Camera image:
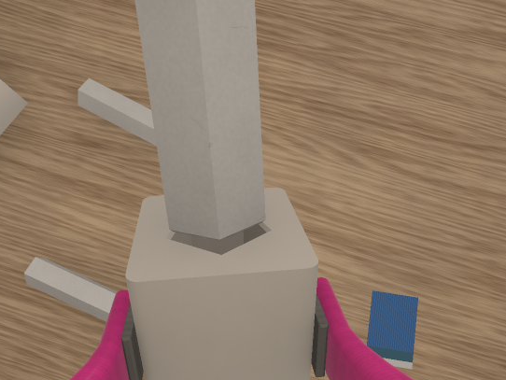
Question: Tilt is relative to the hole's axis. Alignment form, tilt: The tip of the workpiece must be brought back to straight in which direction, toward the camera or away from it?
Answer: The tip must be brought back 5° away from the camera.

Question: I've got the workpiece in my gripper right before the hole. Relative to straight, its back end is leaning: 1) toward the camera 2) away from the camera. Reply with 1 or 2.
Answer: 2

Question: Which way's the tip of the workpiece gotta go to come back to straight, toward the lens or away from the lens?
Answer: Away

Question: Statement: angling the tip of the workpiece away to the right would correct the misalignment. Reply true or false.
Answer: false

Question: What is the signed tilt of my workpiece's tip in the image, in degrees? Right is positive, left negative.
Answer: 2°
